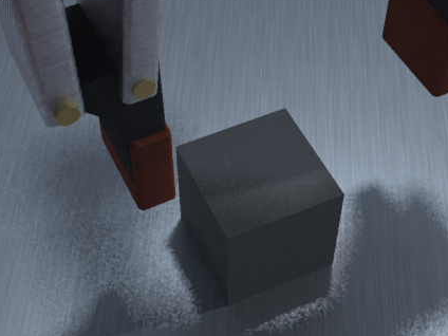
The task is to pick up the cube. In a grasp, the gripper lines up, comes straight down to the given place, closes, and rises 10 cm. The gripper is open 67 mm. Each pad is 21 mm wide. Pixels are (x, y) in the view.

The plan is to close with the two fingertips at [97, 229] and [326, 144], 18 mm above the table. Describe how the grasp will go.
It's held firmly, and lifts cleanly.
